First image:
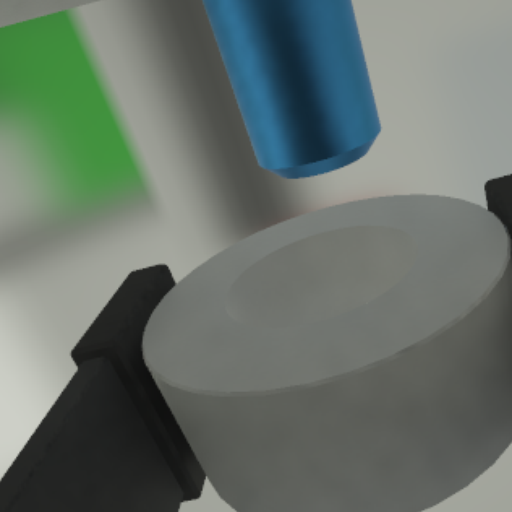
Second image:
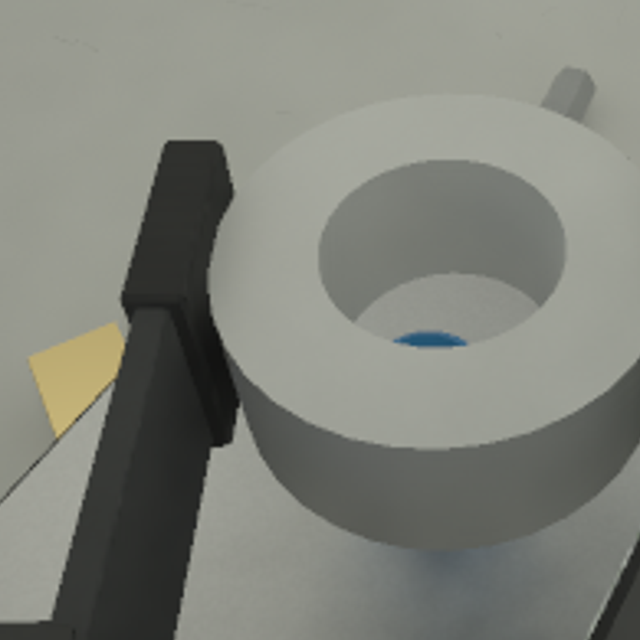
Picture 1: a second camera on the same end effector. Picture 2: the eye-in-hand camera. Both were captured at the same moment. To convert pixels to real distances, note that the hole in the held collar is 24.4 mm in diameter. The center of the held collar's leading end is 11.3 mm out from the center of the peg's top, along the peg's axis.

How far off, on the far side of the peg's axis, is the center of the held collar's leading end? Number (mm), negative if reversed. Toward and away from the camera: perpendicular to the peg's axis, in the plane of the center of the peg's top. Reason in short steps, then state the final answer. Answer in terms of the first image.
The first image: leading end at [319, 270], peg at [323, 160]
The second image: leading end at [451, 358], peg at [425, 372]
Let g be the gap along the axis, d the offset away from the first image's camera, and s the offset to the right in the first image
s ≈ -4.4 mm
In the first image it looks 12.4 mm out along the axis: 0.97 g - 0.24 d - 0.01 s = 12.4
In the second image it looks 1.2 mm out along the axis: 0.57 g + 0.8 d + 0.2 s = 1.2
Solving: g = 11.4 mm, d = -5.5 mm
Answer: -5.5
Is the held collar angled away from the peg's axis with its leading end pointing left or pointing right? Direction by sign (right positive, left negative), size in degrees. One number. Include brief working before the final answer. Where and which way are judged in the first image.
Leading end at [319, 270]
10 mm back along its center line: [342, 337]
If it were straight, that would be at [341, 337]
The difference has a component of 1.0 px right
At about 7.68 px/mm, that's 1.0 / 7.68 = 0.1 mm
Its back end leans asin(0.1 / 10) = 1° that way, so its leading end points left
Answer: -1
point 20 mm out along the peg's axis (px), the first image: [364, 299]
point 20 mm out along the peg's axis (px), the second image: [416, 266]
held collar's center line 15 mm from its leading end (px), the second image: [444, 272]
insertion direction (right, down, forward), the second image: [-0.01, 0.70, 0.72]
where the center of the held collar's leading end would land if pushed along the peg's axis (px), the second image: [454, 414]
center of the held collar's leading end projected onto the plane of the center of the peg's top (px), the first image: [291, 183]
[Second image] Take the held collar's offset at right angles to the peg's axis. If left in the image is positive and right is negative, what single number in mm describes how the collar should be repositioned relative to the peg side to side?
+3.0 mm
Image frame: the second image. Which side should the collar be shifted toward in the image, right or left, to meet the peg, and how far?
Left, 3.0 mm
